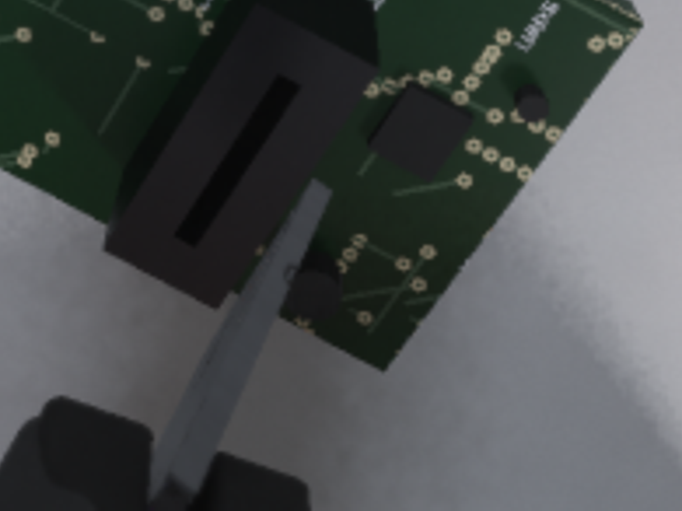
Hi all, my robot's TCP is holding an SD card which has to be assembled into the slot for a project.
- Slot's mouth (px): x=235, y=162
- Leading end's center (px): x=268, y=269
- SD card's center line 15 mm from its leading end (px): x=208, y=393
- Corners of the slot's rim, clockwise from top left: x=278, y=73, x=302, y=86, x=195, y=248, x=172, y=236
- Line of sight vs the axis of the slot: 38°
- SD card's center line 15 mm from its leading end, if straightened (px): x=259, y=409
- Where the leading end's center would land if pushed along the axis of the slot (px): x=276, y=155
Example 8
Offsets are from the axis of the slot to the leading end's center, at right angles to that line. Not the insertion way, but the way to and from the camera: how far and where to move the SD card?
2 mm farther from the camera
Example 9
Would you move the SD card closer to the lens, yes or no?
No
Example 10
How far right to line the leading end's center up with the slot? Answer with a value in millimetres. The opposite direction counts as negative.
-4
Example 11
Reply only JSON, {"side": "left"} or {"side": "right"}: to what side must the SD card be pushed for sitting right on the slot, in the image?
{"side": "left"}
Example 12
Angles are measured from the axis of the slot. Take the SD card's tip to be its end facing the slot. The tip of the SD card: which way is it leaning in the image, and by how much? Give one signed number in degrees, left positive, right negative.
-17°
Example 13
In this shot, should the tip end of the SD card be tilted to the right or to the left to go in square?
It should be tilted to the left.
